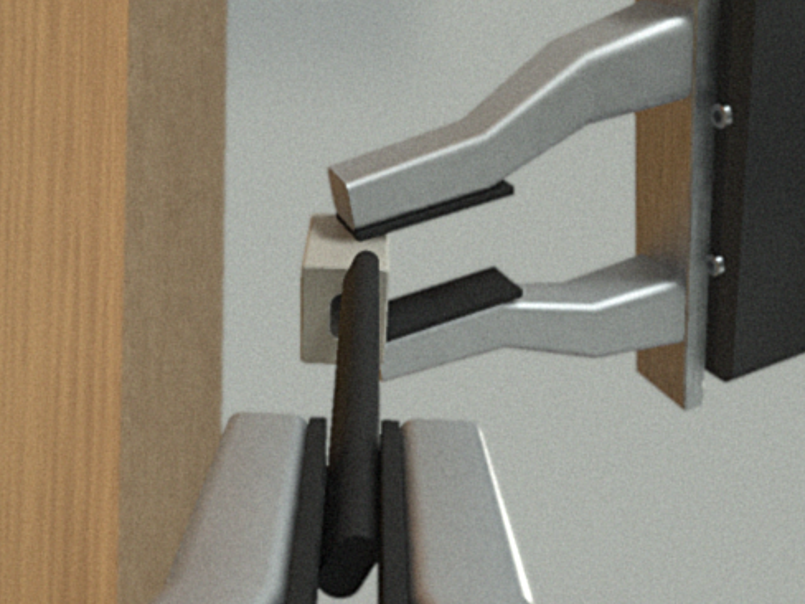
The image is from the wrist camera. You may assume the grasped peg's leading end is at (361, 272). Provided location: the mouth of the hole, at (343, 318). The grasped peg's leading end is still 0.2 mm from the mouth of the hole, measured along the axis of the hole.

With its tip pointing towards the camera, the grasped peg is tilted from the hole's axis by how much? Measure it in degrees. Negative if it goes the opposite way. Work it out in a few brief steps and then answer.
Tip at (361, 272)
50 mm back along its center line: (354, 424)
If it were straight, that would be at (355, 424)
The difference has a component of 0.1 px farther from the camera
At about 6.38 px/mm, that's 0.1 / 6.38 = 0.0 mm
Its back end leans asin(0.0 / 50) = 0° that way
Answer: 0
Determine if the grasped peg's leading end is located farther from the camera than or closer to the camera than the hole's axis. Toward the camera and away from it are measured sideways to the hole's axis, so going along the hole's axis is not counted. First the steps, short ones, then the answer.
Tip at (361, 272), hole at (343, 318)
Gap along the axis ≈ 0.2 mm
Pushed straight in, it lands at (361, 272)
Its miss has a component of 46.6 px closer to the camera
Scale that way ≈ 4.95 px/mm
Offset = 46.6 / 4.95 = 9.4 mm
Answer: closer
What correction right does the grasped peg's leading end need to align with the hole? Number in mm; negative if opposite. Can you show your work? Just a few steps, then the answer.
Tip at (361, 272), hole at (343, 318)
Gap along the axis ≈ 0.2 mm
Pushed straight in, it lands at (361, 272)
Its miss has a component of 15.0 px right
Scale that way ≈ 5.46 px/mm
Offset = 15.0 / 5.46 = 2.7 mm
Answer: -2.7
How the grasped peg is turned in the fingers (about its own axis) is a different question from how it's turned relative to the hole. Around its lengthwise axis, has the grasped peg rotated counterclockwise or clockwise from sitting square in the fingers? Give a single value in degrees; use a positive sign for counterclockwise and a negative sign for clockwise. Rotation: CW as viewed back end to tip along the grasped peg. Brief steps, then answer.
Across its tip, its midline runs from (349, 267) to (372, 277)
Square in the fingers, that would run from (347, 272) to (374, 273)
So it's rolled about 24° clockwise
Answer: -24
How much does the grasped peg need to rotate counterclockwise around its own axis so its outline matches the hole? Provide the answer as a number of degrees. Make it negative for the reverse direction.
+24
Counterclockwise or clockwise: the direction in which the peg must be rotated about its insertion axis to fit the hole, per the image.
counterclockwise
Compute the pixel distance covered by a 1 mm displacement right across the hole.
5.4
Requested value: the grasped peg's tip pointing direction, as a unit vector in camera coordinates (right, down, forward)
[0.02, -0.46, 0.89]
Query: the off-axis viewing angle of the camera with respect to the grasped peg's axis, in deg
24°
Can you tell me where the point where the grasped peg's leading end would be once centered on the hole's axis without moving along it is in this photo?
(343, 318)
